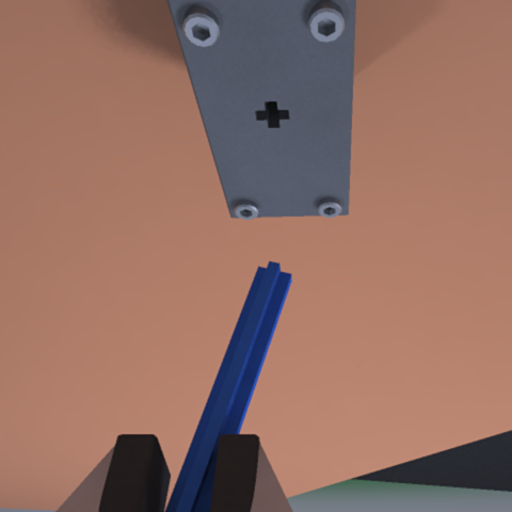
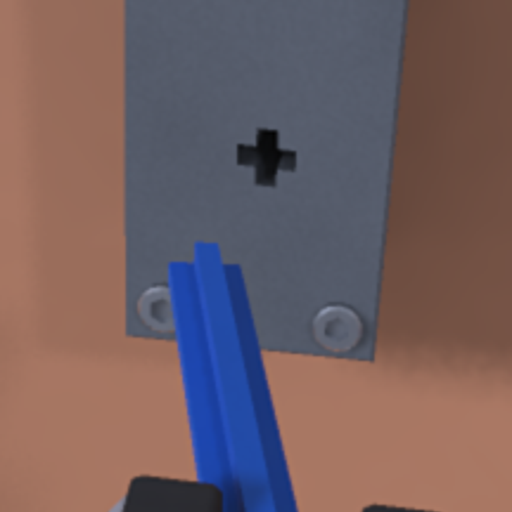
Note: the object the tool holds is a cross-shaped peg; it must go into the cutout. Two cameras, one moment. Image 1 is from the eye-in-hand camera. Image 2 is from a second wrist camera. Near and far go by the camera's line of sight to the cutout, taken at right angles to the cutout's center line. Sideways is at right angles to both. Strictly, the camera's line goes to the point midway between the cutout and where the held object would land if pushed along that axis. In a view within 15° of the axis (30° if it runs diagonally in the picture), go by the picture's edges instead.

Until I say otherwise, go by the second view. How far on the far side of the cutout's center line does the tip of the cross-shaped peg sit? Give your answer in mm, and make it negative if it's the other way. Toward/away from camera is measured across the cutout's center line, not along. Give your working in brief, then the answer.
The second view: tip at (204, 272), cutout at (266, 158)
The first view: tip at (275, 273), cutout at (272, 115)
Let g be the gap along the axis, d the offset away from the second view's camera, and s the offset to the right in the second view
s ≈ -1.0 mm
In the second view it looks 13.4 mm out along the axis: 0.29 g + 0.96 d + 0.01 s = 13.4
In the first view it looks 28.6 mm out along the axis: 0.72 g - 0.67 d - 0.15 s = 28.6
Solving: g = 41.0 mm, d = 1.6 mm
Final answer: 1.6

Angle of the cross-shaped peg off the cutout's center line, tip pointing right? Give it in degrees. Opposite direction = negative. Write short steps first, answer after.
Tip at (204, 272)
30 mm back along its center line: (238, 452)
If it were straight, that would be at (145, 399)
The difference has a component of 107.5 px right
At about 12.4 px/mm, that's 107.5 / 12.4 = 8.7 mm
Its back end leans asin(8.7 / 30) = 17° that way, so its tip points left
Final answer: -17

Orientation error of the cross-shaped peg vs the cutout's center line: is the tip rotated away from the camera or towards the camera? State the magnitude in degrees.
4 degrees towards
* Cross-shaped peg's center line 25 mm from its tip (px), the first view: (237, 377)
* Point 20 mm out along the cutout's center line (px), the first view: (270, 190)
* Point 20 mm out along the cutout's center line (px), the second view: (246, 202)
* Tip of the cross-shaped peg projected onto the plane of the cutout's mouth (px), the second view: (254, 165)
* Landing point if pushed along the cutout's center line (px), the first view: (278, 110)

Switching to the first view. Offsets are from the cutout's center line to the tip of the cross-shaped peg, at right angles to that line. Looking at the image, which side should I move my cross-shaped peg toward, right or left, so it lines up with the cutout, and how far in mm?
Left, 1.4 mm

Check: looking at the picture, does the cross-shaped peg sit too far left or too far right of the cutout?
Too far right
